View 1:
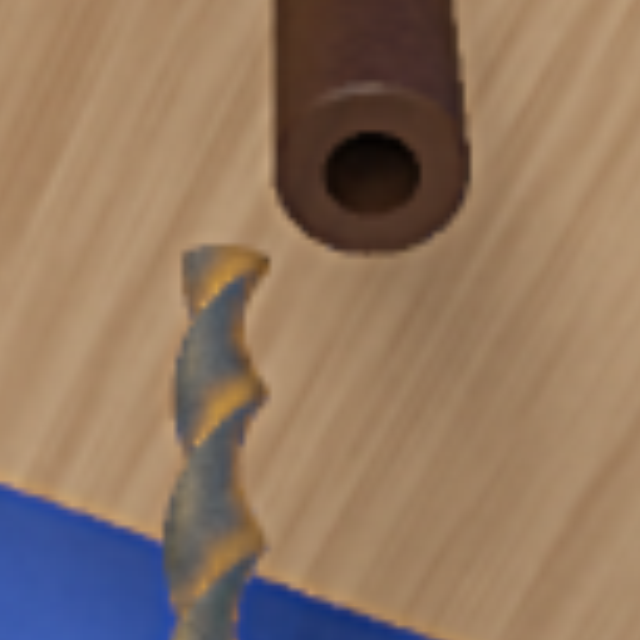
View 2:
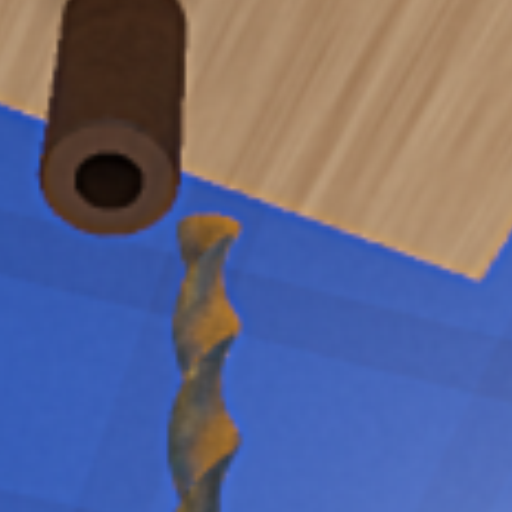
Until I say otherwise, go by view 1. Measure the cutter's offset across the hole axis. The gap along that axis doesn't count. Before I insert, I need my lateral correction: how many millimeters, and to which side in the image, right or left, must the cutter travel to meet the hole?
8.0 mm, right
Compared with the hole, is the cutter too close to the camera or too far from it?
Too far
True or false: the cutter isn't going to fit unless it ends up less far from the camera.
True
